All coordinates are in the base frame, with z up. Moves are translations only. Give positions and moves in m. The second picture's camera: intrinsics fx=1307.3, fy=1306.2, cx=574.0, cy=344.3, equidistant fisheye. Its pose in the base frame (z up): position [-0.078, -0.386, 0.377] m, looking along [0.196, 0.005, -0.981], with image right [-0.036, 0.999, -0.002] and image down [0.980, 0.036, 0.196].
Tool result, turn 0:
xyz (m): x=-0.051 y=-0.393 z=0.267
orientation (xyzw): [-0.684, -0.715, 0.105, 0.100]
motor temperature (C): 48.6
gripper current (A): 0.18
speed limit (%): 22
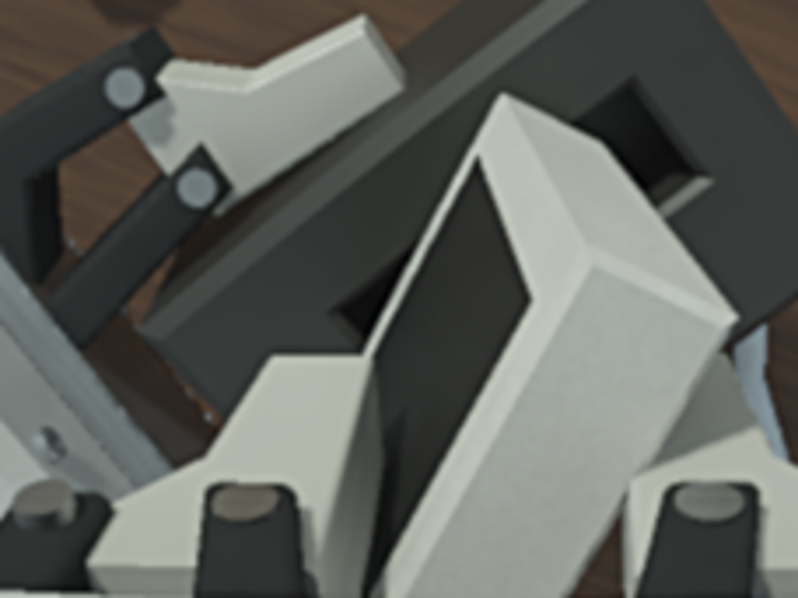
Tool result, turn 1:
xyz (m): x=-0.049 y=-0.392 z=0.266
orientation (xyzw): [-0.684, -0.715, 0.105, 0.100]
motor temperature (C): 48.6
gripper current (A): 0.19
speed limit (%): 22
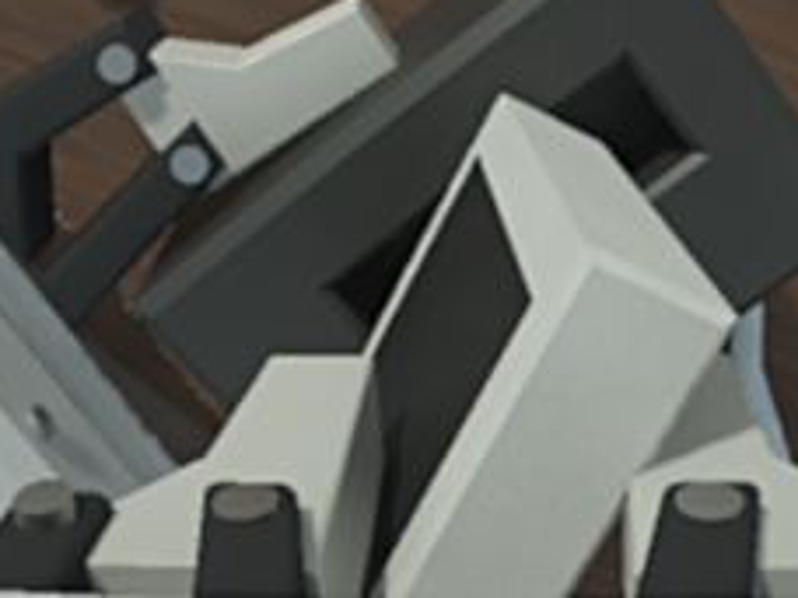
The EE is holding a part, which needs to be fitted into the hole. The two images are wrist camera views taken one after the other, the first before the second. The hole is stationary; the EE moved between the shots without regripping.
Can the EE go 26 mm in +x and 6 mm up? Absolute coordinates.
x=-0.023 y=-0.392 z=0.272

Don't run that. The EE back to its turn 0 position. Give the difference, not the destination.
x=-0.002 y=-0.001 z=0.001
